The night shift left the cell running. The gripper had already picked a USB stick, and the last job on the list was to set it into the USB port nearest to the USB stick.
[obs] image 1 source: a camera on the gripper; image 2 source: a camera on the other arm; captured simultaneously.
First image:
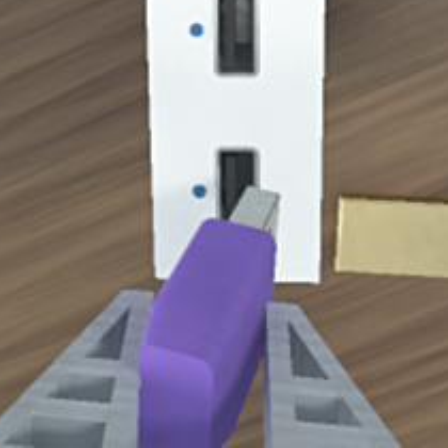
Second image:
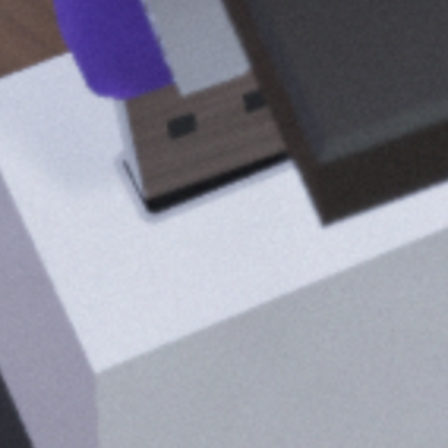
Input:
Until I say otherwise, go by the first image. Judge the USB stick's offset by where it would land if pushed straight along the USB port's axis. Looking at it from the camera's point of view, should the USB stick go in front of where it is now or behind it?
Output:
front
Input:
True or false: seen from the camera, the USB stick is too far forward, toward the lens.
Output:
False
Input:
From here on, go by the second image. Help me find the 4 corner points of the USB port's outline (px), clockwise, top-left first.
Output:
(120, 159), (284, 94), (314, 151), (149, 217)
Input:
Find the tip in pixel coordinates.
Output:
(218, 150)
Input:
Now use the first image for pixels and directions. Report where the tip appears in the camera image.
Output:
(261, 228)
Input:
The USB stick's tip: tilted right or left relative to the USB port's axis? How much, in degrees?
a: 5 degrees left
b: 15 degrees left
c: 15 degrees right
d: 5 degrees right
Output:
c
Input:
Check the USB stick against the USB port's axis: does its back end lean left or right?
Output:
Left
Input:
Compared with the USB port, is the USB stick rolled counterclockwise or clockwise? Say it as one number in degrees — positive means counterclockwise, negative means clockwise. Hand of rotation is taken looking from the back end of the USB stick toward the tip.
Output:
-4
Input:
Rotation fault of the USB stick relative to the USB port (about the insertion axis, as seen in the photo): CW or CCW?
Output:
CW
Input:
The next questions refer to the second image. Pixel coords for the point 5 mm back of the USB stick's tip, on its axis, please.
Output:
(209, 98)
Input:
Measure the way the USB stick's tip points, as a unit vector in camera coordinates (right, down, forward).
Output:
[0.10, 0.79, 0.60]
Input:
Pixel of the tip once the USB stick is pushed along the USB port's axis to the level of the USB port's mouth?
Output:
(218, 201)
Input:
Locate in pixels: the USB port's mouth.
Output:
(217, 155)
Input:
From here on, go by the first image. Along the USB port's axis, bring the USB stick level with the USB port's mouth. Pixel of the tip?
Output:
(260, 201)
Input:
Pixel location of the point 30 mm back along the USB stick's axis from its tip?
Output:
(187, 379)
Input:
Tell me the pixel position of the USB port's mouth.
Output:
(237, 191)
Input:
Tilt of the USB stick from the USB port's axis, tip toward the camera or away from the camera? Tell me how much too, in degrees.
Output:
Toward, 1 degree
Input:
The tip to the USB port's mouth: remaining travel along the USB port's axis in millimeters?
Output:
7.0 mm
